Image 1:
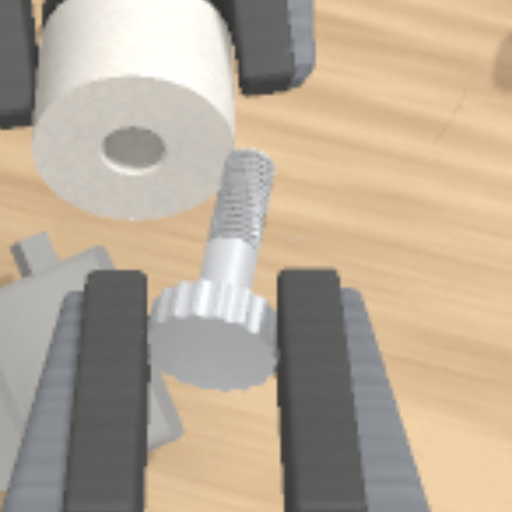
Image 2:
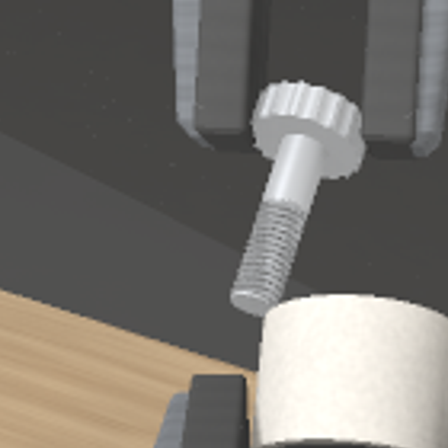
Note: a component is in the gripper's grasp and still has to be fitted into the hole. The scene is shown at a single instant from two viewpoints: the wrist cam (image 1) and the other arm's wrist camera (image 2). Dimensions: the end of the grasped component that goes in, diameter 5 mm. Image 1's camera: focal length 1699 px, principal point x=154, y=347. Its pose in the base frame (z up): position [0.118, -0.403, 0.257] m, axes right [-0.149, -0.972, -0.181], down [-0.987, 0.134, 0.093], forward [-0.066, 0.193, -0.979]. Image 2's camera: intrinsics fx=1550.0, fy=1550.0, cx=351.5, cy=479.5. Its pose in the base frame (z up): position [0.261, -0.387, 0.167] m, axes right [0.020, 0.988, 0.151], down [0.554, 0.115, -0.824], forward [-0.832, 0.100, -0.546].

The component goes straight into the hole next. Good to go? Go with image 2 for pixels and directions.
No. Tilt the component's rear end 10.9 degrees to the left and 2.8 degrees toward the viewer, pivoting on its tip. Move the component 11.1 mm to the right and 1.5 mm toward the viewer. Then push it straight in.
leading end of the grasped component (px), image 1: x=250, y=163
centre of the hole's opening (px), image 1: x=133, y=151
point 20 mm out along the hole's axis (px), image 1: x=128, y=312
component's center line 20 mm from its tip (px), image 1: x=214, y=335
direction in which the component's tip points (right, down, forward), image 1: [0.19, -0.82, 0.54]
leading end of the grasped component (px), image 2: x=253, y=305
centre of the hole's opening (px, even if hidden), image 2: x=363, y=331
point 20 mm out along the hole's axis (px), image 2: x=380, y=144
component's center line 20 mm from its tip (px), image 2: x=309, y=132
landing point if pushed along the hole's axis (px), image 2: x=250, y=324
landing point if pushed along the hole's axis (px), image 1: x=249, y=149
